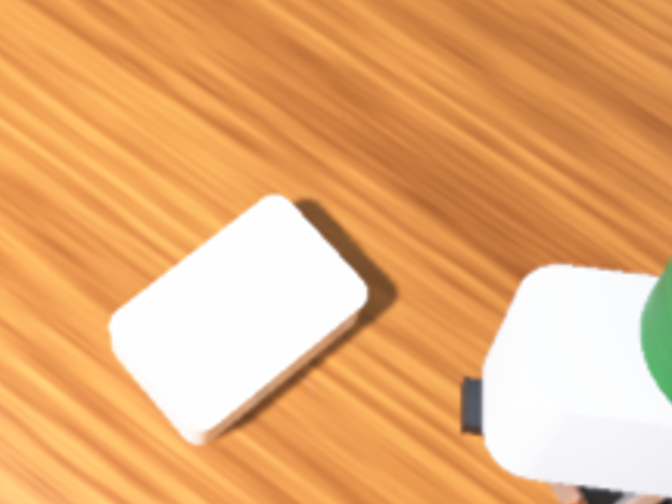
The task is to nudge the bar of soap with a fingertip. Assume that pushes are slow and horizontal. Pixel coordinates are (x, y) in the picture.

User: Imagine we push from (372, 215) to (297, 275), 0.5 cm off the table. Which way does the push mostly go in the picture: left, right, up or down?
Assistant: left

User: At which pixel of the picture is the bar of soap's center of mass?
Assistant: (237, 319)

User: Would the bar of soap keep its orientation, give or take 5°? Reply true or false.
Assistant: true
